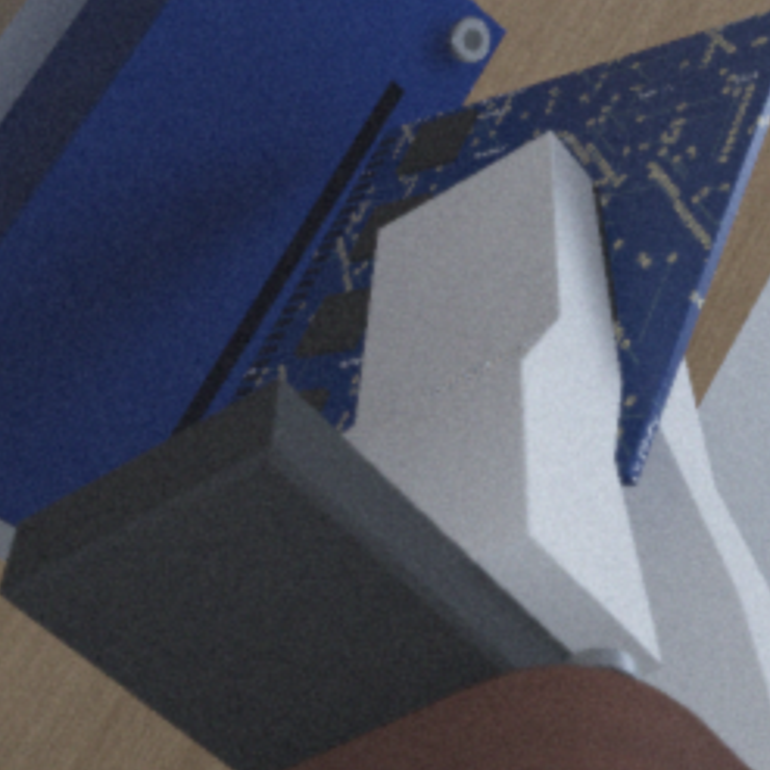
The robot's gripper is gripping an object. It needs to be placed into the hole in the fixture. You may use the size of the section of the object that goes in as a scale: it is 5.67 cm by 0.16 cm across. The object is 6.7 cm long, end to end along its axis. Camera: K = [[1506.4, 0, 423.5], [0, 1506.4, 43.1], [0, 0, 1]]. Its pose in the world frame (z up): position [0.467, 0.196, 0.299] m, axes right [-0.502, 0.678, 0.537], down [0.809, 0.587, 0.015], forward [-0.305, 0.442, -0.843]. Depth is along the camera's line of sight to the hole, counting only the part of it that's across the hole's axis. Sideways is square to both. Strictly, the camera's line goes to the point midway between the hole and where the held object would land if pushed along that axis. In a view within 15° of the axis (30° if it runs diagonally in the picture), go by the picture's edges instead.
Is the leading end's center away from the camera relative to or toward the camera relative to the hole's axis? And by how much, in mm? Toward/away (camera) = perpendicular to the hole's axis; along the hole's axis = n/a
Toward, 4.8 mm

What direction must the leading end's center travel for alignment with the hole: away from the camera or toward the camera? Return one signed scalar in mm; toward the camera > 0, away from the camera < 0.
-4.8

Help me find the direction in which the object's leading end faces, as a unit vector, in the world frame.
[0.31, 0.01, -0.95]

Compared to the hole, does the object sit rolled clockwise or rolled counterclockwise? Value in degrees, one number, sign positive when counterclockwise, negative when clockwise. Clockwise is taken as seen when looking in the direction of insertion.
-8

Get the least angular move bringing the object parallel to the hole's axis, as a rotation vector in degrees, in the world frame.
[-1, 18, 0]

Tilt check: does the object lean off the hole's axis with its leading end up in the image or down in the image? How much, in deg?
Down, 17°

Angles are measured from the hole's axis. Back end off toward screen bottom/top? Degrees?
Toward screen top, 17°

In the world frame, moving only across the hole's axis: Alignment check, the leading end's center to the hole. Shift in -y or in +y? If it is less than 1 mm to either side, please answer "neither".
+y

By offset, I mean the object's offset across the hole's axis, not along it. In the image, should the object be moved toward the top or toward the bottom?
Top

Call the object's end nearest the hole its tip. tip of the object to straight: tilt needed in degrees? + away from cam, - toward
+4°

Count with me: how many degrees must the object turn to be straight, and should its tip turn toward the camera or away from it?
4 degrees, away from the camera.
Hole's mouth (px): (288, 263)
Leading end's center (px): (293, 300)
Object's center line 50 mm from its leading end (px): (591, 240)
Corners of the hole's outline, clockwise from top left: (392, 80), (404, 91), (175, 461), (160, 452)
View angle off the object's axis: 37°
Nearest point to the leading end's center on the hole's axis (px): (335, 277)
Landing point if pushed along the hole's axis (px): (247, 284)
